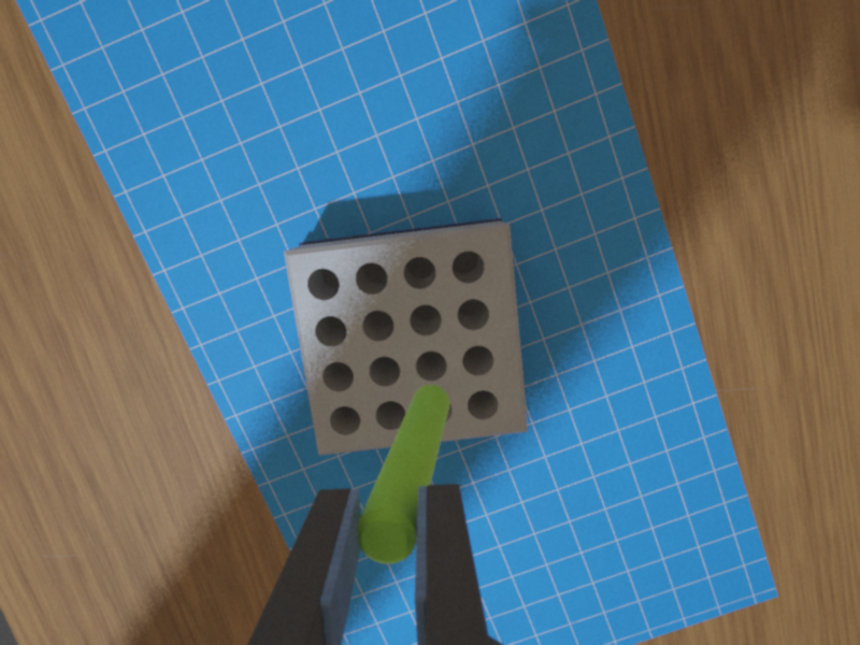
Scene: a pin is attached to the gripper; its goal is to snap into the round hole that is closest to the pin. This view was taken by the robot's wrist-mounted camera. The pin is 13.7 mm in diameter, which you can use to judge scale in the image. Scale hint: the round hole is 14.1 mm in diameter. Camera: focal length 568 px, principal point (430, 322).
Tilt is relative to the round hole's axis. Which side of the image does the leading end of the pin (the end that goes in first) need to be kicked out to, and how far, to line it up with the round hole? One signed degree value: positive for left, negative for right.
7°
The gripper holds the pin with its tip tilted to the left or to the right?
The tip is tilted to the right.
